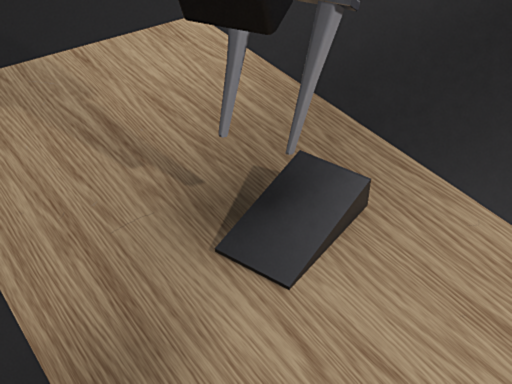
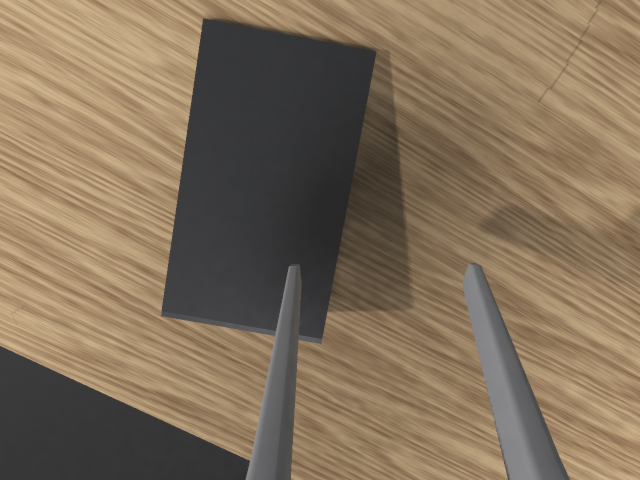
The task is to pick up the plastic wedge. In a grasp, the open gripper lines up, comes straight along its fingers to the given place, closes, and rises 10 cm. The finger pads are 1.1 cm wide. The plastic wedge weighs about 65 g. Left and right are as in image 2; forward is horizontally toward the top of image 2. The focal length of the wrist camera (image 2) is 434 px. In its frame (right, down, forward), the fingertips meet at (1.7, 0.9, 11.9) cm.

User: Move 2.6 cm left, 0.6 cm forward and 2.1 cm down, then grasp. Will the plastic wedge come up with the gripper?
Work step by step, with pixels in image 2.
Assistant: Open fingertips: (224, 228) and (365, 227)
Their height above the table: 2.3 cm
Way in: clear.
Between the pads: nothing. They close 0.4 cm short of it.
Answer: No

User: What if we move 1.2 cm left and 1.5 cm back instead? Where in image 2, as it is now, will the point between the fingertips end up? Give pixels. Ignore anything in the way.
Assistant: (337, 320)

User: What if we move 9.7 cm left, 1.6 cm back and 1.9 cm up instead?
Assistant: (1, 355)
